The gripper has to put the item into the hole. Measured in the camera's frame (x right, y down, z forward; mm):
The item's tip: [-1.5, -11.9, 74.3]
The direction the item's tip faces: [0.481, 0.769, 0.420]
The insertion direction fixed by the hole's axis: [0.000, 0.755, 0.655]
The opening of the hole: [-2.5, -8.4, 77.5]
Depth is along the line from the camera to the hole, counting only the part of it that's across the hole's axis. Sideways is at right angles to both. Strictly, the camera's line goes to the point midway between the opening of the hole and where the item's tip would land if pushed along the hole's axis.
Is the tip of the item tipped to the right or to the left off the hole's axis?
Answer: Right

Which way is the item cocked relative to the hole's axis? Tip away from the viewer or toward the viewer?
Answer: Toward

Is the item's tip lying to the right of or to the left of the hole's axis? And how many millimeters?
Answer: Right, 1.0 mm
